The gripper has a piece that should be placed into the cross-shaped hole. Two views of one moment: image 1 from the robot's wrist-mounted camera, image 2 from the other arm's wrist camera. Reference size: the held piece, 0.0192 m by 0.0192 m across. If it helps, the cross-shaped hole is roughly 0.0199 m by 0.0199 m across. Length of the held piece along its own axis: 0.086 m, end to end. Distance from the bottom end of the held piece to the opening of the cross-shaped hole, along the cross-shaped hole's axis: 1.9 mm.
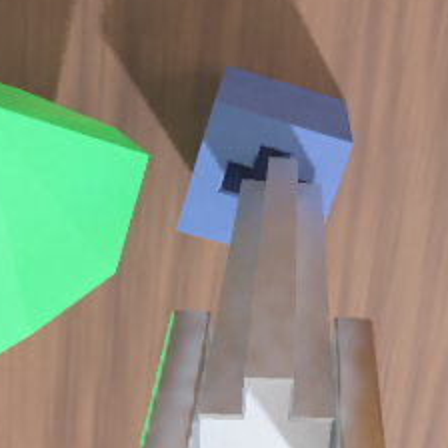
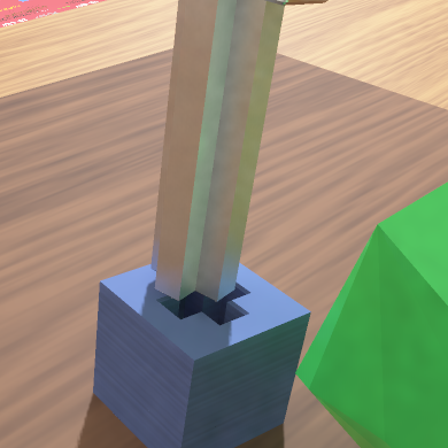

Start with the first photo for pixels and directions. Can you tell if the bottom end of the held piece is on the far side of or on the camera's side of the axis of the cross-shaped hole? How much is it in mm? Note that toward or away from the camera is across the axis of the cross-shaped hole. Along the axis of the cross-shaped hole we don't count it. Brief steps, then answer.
The first photo: tip at x=281, y=194, cross-shaped hole at x=263, y=187
The second photo: tip at x=191, y=280, cross-shaped hole at x=204, y=296
Let g be the gap along the axis, d the offset away from the first photo's camera, and s the offset to the right in the first photo
s ≈ 4.4 mm
In the first photo it looks 1.2 mm out along the axis: 0.39 g + 0.92 d - 0.03 s = 1.2
In the second photo it looks 3.2 mm out along the axis: 0.84 g + 0.46 d + 0.3 s = 3.2
Solving: g = 1.9 mm, d = 0.6 mm
Final answer: far side, 0.6 mm

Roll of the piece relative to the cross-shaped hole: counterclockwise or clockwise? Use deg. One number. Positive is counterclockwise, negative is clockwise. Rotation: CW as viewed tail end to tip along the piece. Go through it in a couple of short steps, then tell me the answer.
Across its tip, its midline runs from x=243, y=192 to x=318, y=196
Matched to the cross-shaped hole, that would run from x=245, y=184 to x=316, y=204
So it's rolled about 14° counterclockwise
Final answer: 14
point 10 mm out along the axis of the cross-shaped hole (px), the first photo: x=261, y=204
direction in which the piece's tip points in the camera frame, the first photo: [-0.06, -0.29, 0.96]
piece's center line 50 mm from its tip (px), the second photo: x=221, y=66
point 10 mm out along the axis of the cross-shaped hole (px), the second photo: x=209, y=259
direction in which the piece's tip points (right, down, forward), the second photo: [-0.06, 0.80, 0.60]
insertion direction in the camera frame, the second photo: [-0.06, 0.80, 0.60]
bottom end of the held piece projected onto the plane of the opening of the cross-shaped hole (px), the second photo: x=190, y=287
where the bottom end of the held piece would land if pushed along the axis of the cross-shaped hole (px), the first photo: x=281, y=191
